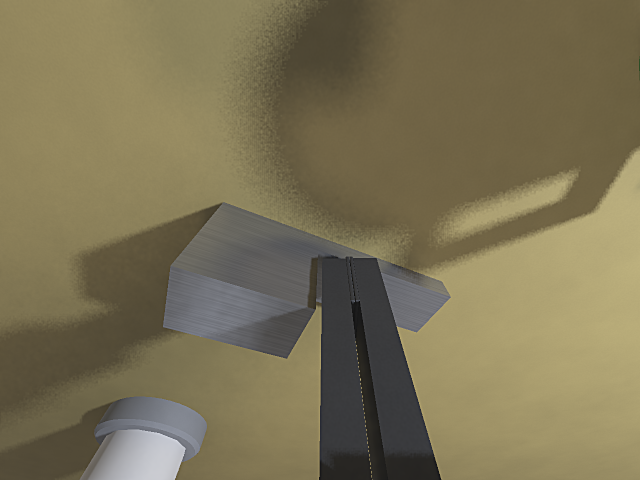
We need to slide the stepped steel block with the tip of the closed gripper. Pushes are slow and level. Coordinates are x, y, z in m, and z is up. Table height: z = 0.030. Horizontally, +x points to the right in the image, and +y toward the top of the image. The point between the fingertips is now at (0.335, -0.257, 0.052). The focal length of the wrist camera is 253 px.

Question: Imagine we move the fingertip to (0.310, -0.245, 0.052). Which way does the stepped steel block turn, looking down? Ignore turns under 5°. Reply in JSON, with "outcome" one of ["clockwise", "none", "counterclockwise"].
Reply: {"outcome": "counterclockwise"}

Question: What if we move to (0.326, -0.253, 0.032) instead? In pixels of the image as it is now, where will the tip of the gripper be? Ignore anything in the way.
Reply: (326, 245)

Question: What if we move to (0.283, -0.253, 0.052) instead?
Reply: (231, 268)

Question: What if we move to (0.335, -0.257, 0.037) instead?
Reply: (345, 257)

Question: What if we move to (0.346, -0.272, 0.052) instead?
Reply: (368, 300)

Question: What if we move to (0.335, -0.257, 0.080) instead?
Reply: (354, 328)

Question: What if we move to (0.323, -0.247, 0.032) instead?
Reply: (321, 234)
